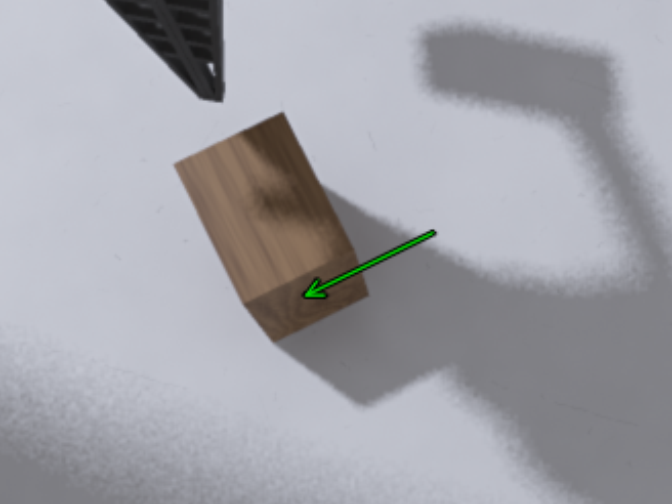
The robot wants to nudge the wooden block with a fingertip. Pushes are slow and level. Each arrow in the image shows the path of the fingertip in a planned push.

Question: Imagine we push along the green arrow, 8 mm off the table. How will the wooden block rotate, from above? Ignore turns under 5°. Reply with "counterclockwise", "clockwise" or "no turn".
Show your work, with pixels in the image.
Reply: The push goes from [433, 232] to [306, 295].
In the image, it goes mostly left.
The center of mass is at [277, 234]. Projected to the push's height, it's at [286, 251].
The push's line passes below the center of mass.
Pushing left, below the center of mass, turns it clockwise.
Answer: clockwise
